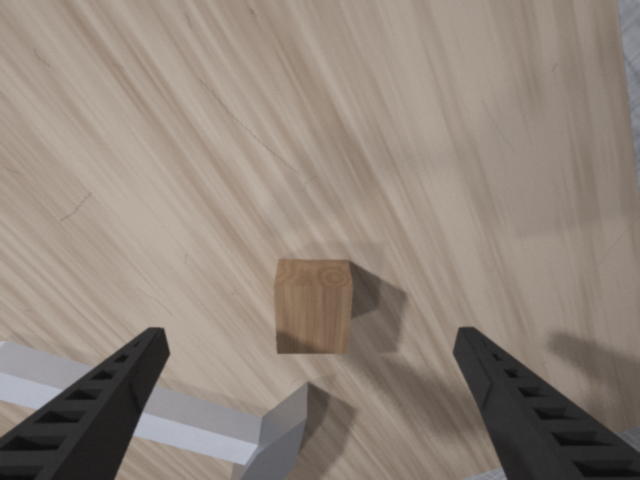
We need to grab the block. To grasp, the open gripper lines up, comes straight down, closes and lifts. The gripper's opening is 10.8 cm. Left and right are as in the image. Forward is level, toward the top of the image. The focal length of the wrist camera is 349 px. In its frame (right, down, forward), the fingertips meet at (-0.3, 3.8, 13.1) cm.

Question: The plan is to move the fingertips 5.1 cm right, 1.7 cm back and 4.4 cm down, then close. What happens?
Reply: A finger hits the block on the way in.

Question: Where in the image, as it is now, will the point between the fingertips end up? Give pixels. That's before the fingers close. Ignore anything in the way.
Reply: (411, 303)
